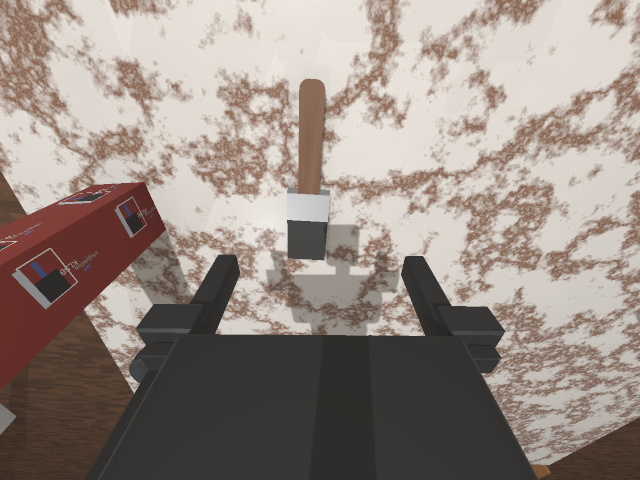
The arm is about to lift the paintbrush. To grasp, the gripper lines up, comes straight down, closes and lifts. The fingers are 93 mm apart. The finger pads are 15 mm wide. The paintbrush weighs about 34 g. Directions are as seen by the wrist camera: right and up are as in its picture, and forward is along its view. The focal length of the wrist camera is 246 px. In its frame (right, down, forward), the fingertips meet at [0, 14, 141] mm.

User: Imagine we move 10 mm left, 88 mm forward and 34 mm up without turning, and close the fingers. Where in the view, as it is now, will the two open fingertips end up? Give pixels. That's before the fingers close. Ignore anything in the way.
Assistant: [259, 217] and [359, 217]

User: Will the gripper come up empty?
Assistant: No
